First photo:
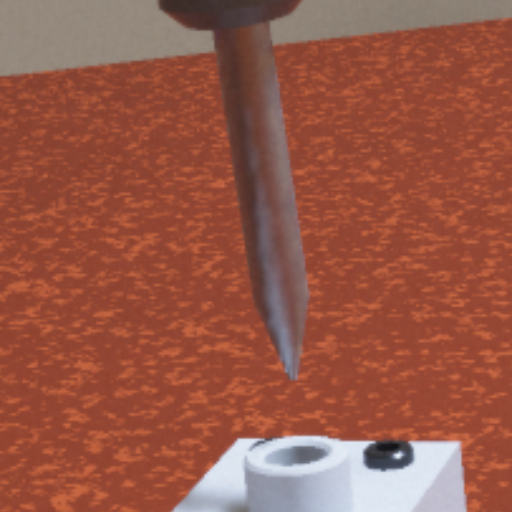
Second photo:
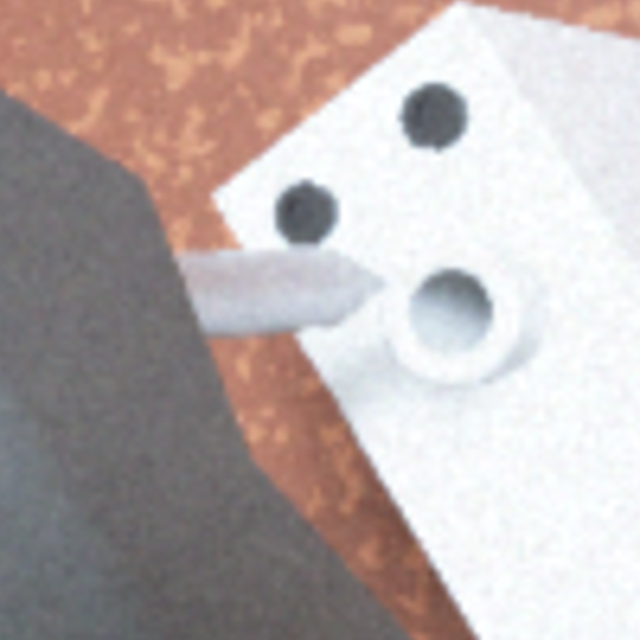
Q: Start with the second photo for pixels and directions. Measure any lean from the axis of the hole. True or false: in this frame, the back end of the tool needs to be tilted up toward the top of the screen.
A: True

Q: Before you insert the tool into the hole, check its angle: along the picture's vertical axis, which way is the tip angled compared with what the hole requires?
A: Up

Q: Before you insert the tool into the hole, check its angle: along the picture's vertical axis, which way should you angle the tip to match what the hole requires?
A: Down

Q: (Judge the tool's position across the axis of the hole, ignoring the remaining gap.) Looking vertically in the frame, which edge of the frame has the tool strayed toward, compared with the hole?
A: The top edge

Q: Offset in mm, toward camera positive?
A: -1.8 mm

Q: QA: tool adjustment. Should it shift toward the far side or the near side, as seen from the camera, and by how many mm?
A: Near side, 1.8 mm

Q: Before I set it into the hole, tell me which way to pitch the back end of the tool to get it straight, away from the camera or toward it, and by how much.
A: Toward the camera by 2°

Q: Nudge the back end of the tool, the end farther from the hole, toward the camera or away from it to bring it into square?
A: Toward the camera
